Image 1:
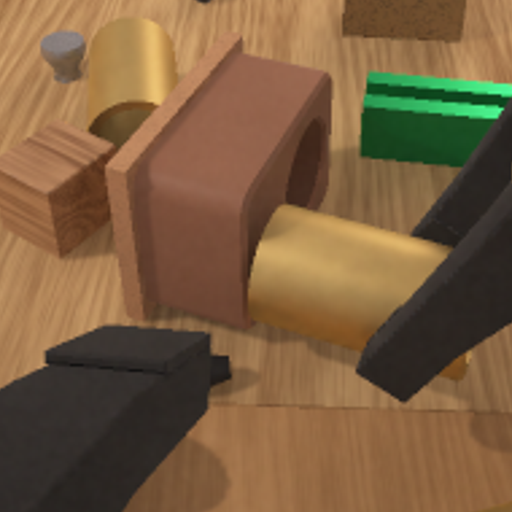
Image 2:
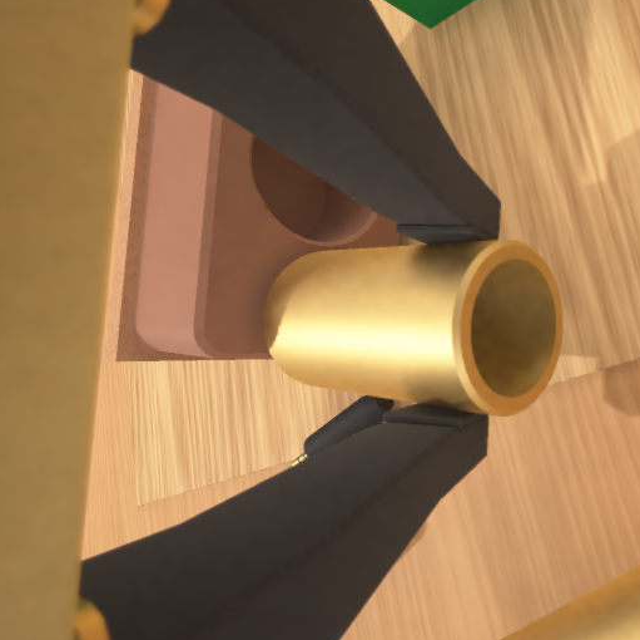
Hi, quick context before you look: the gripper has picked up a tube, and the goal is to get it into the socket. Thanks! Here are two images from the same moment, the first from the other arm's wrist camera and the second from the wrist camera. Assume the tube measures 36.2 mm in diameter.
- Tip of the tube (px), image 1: (271, 261)
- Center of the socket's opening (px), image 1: (306, 174)
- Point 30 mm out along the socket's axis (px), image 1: (391, 196)
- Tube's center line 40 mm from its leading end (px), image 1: (398, 297)
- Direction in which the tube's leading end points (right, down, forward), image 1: [-0.94, -0.21, 0.26]
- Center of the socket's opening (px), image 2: (324, 171)
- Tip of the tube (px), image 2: (329, 318)
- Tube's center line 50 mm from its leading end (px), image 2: (468, 325)
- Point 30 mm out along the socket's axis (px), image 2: (398, 157)
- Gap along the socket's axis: 3.5 mm
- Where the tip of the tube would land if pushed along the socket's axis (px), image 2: (321, 318)
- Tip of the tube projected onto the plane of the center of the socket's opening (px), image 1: (260, 258)
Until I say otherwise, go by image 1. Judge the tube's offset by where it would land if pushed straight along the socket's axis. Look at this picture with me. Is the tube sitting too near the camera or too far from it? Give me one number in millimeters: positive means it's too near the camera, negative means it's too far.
+26.8 mm
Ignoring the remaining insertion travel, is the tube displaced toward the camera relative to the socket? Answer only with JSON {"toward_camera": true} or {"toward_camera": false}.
{"toward_camera": true}
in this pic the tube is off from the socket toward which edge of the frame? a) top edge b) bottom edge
b
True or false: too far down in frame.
True
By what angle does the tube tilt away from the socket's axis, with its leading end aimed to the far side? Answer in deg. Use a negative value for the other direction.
0
